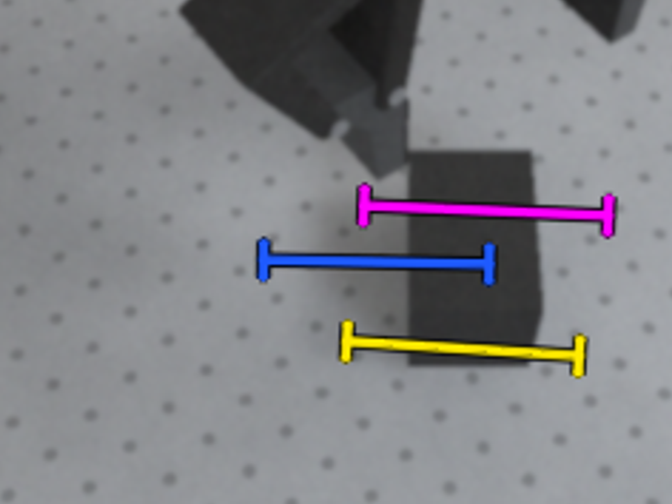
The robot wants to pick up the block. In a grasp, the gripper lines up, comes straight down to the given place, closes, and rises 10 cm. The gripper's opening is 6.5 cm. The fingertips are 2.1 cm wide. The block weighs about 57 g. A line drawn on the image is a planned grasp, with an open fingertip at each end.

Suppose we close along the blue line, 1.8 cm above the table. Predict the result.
A finger hits the block on the way in.
